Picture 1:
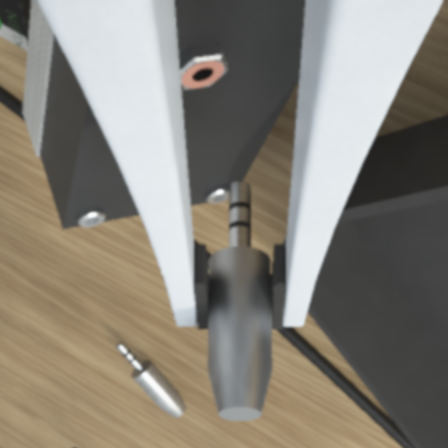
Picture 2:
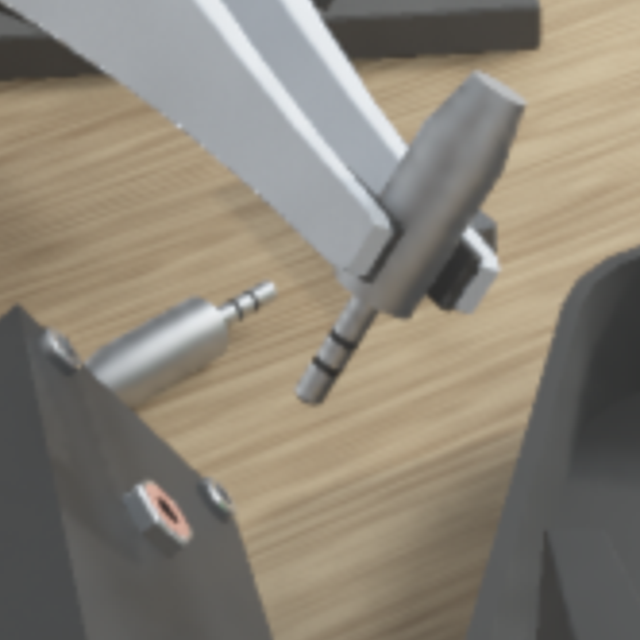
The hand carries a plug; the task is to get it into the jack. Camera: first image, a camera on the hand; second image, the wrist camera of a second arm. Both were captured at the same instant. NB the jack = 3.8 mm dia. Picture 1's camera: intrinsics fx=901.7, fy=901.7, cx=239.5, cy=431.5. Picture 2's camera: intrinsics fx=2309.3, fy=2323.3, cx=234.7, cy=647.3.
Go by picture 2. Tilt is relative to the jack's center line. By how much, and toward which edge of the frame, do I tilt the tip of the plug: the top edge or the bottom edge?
19° toward the top edge
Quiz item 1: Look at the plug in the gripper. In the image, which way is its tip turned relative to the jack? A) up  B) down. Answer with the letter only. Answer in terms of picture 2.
B
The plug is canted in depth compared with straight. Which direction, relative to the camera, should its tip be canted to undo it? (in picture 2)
Toward the camera
